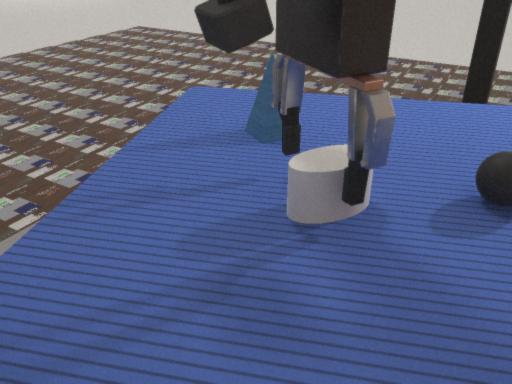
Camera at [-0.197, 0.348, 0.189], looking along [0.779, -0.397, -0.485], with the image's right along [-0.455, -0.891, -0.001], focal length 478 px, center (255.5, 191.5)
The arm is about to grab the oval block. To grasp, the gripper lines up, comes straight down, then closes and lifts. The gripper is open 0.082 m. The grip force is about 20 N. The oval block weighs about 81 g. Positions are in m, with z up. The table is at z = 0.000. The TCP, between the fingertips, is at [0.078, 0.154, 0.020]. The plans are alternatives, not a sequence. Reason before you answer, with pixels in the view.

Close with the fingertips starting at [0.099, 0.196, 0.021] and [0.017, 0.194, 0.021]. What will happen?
Open fingertips: [257, 173] and [318, 223]
Their height above the table: 0.021 m
Way in: clear.
The fingers overlap it by 0.021 m from their tips.
They only catch its edge, so the first finger pushes it aside.
Answer: A finger catches its edge, and pushes it aside.

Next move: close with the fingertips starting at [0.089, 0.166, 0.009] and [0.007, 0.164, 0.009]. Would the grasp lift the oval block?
Open fingertips: [297, 184] and [363, 234]
Their height above the table: 0.009 m
Way in: clear.
The fingers overlap it by 0.033 m from their tips.
Width at the pads: 0.038 m
Once gripped, the pads press on it about 5° from head-on.
Weight: about 81 g
Center of mass: [330, 183], 0.010 m horizontally from the middle of where it's gripped
The pads can hold that.
Answer: Yes

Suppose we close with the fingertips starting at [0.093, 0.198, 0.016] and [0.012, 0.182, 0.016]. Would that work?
Open fingertips: [259, 182] and [337, 229]
Their height above the table: 0.016 m
Way in: clear.
The fingers overlap it by 0.026 m from their tips.
They meet a corner or a slope.
That's too steep for friction to hold.
Answer: No
